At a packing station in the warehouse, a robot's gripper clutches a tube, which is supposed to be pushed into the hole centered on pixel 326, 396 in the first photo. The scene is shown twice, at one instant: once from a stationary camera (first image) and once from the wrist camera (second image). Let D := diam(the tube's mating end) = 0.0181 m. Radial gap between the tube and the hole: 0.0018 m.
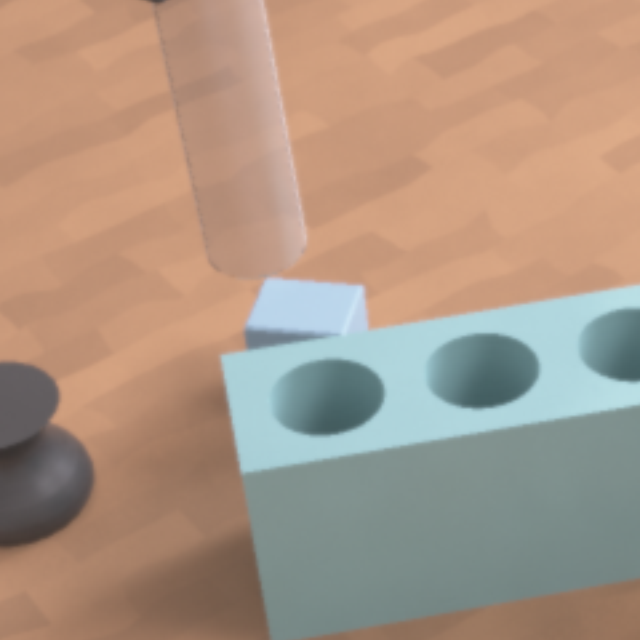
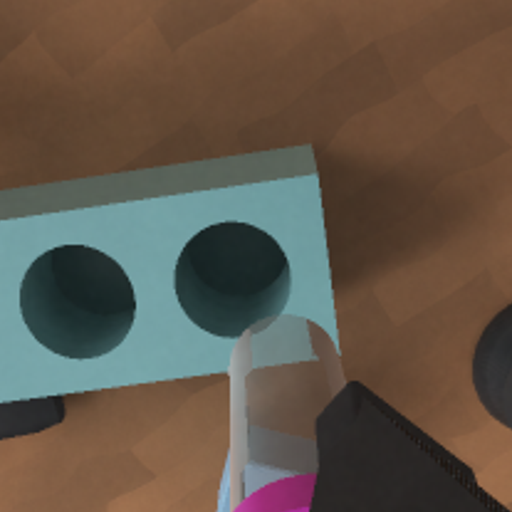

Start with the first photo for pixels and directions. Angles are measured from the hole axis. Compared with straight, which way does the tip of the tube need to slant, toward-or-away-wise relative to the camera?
Away from the camera
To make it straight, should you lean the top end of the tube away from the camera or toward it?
toward
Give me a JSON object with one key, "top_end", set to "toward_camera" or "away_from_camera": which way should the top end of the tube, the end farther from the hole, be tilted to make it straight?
{"top_end": "toward_camera"}
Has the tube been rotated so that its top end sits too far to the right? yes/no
no
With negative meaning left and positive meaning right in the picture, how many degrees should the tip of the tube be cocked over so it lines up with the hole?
-2°
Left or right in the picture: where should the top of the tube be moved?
Right
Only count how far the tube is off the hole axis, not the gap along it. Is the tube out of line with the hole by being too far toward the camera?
No
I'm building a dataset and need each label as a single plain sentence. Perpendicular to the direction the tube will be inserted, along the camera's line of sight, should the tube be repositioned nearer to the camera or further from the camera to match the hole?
It should be repositioned nearer to the camera.
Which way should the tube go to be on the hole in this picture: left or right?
right
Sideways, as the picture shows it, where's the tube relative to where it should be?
Too far left
